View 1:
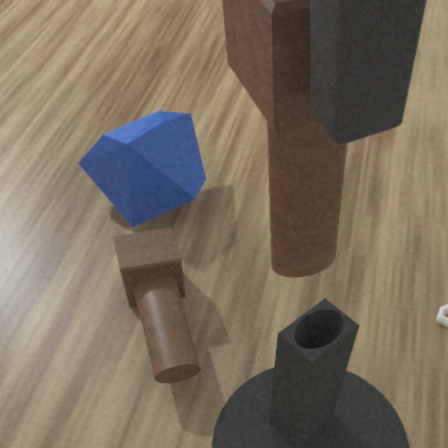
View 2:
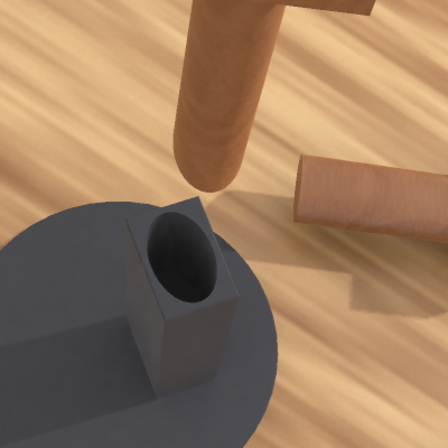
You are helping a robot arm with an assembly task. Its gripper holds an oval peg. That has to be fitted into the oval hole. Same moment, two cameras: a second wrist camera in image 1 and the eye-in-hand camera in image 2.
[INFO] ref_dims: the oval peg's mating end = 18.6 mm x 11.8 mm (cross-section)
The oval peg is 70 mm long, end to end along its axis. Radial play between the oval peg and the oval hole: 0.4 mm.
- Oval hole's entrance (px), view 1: (319, 328)
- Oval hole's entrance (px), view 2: (181, 256)
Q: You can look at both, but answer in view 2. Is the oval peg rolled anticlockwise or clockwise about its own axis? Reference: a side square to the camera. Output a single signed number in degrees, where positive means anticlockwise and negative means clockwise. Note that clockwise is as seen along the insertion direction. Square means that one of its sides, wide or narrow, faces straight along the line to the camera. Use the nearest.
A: 9
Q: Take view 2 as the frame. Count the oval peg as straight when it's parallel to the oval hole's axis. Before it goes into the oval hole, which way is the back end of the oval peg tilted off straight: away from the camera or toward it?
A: The back end is tilted 4° away from the camera.
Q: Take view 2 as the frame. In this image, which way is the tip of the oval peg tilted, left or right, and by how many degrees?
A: Left, 2 degrees
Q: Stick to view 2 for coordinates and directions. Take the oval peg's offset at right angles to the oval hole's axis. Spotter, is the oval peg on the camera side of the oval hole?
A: No
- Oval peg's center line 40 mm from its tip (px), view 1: (308, 125)
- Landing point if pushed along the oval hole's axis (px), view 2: (197, 221)
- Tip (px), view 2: (208, 142)
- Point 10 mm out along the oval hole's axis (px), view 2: (184, 235)
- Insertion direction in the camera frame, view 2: [-0.13, 0.24, 0.96]
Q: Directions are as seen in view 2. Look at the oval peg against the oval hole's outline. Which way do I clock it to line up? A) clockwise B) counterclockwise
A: B
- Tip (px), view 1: (303, 260)
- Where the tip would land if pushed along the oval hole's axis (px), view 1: (294, 328)
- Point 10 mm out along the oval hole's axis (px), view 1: (323, 308)
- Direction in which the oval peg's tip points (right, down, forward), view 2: [-0.18, 0.30, 0.94]
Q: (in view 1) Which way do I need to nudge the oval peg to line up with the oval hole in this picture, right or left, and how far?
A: Right, 7.9 mm
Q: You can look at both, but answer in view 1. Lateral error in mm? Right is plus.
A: -7.9 mm
